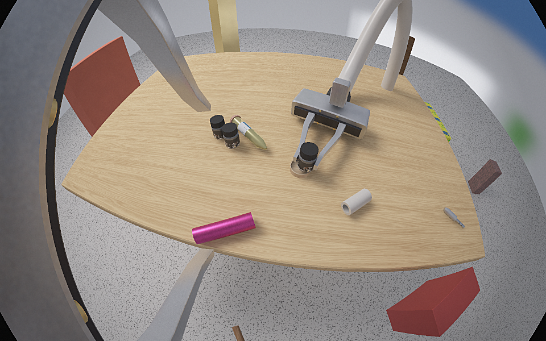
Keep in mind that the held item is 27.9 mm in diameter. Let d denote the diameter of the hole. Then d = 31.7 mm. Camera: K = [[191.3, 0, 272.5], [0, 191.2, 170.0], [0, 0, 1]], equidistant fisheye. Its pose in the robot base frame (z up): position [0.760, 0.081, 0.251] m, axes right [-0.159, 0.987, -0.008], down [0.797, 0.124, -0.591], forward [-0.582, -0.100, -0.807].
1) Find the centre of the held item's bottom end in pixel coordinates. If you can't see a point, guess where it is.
x=306, y=166
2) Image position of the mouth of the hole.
x=300, y=165
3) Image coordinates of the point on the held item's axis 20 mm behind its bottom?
x=307, y=158
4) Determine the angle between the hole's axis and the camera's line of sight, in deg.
38.3°
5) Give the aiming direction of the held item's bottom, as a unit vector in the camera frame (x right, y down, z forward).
[0.01, 0.59, 0.81]
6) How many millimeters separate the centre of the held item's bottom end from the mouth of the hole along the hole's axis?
Hard to tell at this size: probably 0 to 13 mm. A closer look would help.
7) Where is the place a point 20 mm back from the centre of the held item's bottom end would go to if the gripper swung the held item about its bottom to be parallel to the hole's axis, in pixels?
x=307, y=158
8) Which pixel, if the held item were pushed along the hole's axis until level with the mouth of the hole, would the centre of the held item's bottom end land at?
x=305, y=167
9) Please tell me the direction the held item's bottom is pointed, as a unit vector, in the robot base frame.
[0.00, 0.00, -1.00]
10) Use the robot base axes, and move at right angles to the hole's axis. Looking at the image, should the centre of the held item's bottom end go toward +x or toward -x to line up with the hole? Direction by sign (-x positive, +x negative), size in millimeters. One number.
0.9
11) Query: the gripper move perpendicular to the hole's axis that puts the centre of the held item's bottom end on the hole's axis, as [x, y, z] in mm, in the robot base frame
[-0.9, -8.3, 0.0]
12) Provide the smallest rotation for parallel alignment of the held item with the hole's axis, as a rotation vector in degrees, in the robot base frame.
[0, 0, 0]
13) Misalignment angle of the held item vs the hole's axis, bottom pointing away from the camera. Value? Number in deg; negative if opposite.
0.0
